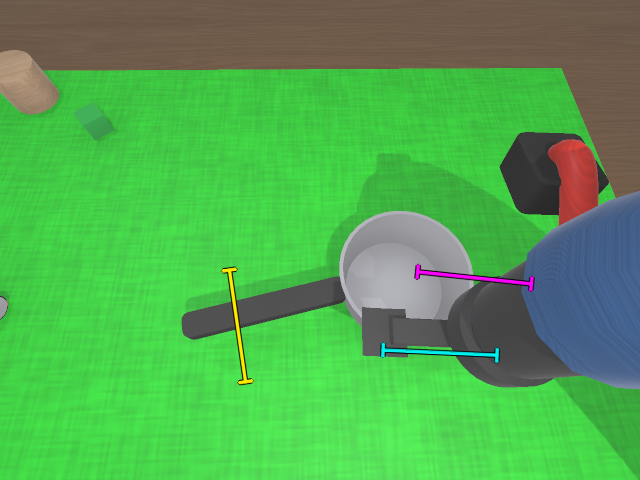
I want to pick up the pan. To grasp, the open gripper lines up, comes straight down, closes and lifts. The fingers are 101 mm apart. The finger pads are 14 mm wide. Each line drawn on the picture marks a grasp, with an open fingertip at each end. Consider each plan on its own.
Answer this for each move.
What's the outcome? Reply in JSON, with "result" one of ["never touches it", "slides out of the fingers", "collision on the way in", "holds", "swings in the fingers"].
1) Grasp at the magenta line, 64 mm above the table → {"result": "never touches it"}
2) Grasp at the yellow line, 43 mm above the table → {"result": "swings in the fingers"}
